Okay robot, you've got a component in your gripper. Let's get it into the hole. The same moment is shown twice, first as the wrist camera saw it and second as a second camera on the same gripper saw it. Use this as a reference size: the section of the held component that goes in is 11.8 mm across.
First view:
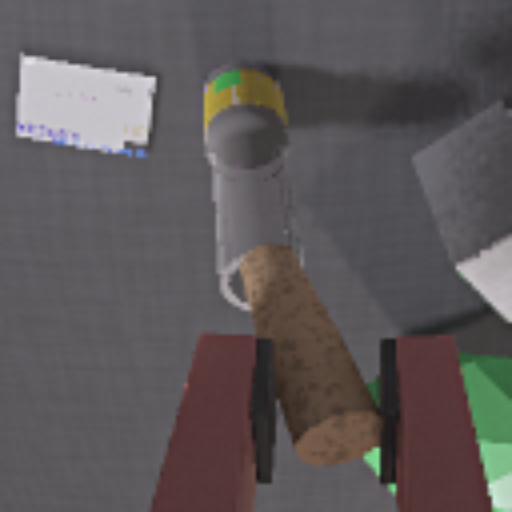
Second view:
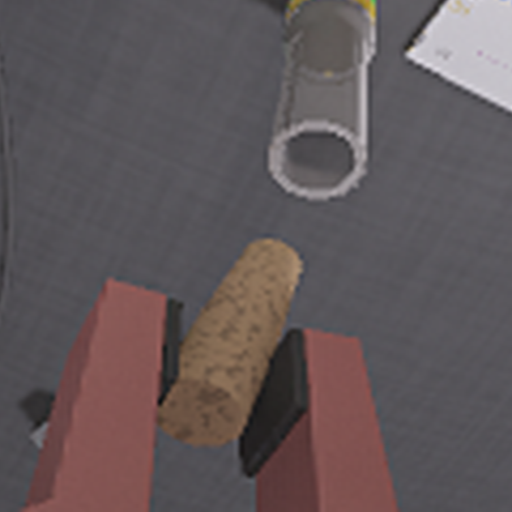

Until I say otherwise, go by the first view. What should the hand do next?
Swing the component's back end 9° left, pivoting on its tip. Move the component 1 mm left and 15 mm farther from the camera. Then guide it straight in.
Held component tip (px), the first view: [268, 263]
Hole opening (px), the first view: [263, 283]
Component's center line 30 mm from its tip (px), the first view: [322, 395]
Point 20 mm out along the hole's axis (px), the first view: [272, 360]
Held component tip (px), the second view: [271, 263]
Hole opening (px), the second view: [317, 160]
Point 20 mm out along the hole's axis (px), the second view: [309, 231]
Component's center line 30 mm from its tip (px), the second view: [215, 374]
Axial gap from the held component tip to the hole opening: 11 mm
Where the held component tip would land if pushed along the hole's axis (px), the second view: [277, 224]
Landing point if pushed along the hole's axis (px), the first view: [263, 223]
